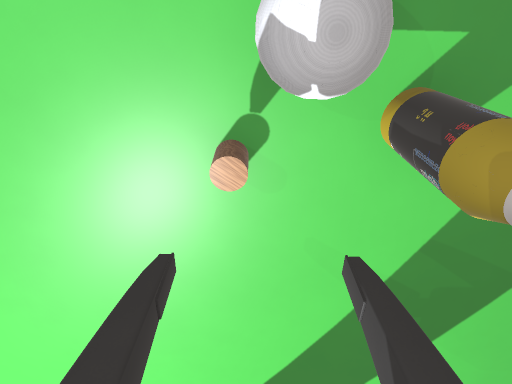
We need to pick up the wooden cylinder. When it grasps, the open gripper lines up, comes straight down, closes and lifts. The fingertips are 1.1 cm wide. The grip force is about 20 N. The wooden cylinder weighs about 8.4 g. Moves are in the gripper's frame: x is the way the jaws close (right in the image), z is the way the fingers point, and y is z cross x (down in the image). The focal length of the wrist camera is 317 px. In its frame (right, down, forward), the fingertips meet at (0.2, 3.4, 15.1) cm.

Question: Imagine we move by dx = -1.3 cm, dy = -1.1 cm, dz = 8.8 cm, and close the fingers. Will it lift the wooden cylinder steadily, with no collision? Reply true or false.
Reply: true

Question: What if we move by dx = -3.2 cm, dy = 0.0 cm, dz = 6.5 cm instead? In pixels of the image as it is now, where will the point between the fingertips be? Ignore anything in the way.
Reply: (209, 196)

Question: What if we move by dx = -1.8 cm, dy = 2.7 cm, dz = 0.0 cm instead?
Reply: (224, 302)

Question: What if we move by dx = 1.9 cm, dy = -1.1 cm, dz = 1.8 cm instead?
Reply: (297, 223)

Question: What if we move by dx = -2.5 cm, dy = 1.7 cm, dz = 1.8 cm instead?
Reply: (212, 264)
